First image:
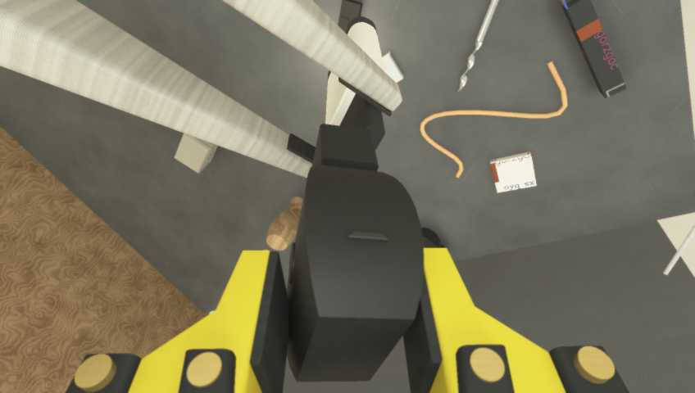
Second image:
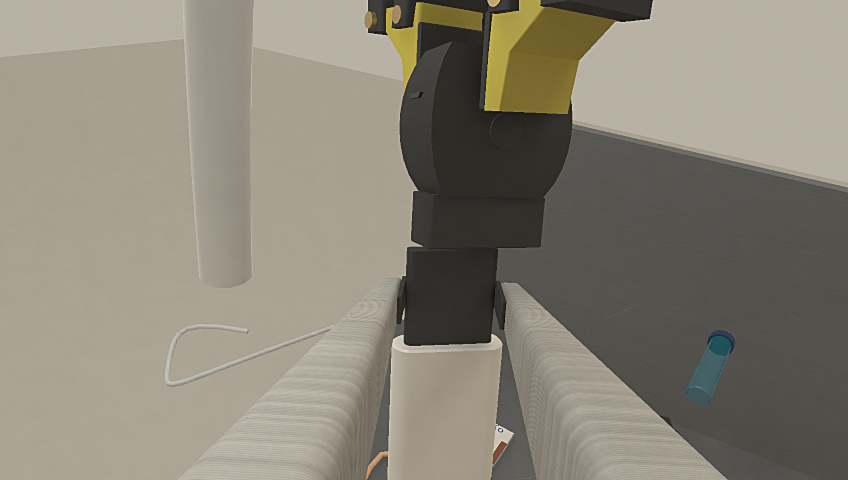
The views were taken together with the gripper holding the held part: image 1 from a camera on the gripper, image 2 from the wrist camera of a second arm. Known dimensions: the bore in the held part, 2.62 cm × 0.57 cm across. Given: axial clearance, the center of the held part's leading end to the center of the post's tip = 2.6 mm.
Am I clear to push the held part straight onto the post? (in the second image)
No. Swing the held part's rear end 5° to the near side, pivoting on its leading end. Twist it 12° clockwise, as seen from its rear end. Shift the held part 6.3 mm left and 3.5 mm to the far side. Then slide it straight on.
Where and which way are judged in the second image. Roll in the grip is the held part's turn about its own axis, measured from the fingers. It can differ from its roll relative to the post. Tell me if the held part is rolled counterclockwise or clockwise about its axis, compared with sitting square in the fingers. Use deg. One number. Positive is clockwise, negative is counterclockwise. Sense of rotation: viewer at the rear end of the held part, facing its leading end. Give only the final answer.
13
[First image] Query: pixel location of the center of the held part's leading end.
[333, 175]
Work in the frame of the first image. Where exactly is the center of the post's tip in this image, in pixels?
[357, 162]
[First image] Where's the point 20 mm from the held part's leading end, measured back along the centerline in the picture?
[338, 230]
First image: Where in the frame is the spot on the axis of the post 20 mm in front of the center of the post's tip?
[360, 212]
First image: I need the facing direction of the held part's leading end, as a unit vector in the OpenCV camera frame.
[-0.08, -0.71, 0.70]
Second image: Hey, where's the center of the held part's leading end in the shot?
[476, 244]
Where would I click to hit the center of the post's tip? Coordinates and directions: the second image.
[452, 248]
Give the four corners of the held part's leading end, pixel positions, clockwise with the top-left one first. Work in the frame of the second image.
[409, 240], [516, 240], [542, 247], [428, 249]
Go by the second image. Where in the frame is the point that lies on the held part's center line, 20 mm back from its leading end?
[481, 170]
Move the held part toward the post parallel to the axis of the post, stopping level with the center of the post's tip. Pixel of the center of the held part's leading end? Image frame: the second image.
[475, 253]
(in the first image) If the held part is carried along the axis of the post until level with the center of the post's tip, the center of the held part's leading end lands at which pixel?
[334, 169]
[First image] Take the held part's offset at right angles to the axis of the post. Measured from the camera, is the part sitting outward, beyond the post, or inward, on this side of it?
Outward
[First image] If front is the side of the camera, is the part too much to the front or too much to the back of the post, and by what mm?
Too much to the back, 2.6 mm.
